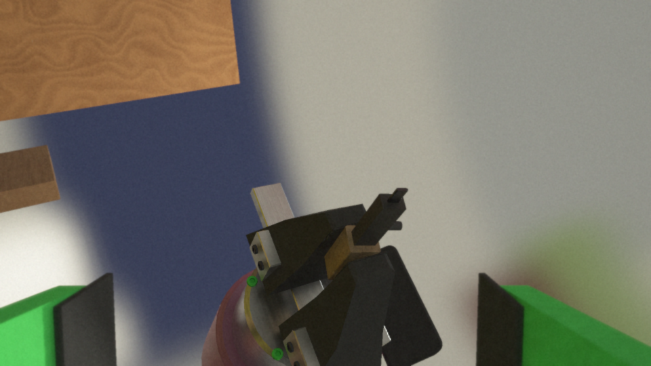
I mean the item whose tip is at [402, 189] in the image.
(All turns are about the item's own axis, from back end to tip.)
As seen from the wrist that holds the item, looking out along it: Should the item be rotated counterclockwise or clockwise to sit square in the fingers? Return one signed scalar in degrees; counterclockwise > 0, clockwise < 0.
-15
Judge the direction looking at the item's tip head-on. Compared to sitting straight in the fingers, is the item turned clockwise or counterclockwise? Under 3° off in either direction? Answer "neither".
clockwise
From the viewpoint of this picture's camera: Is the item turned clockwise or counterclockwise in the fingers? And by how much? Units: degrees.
clockwise, 15°
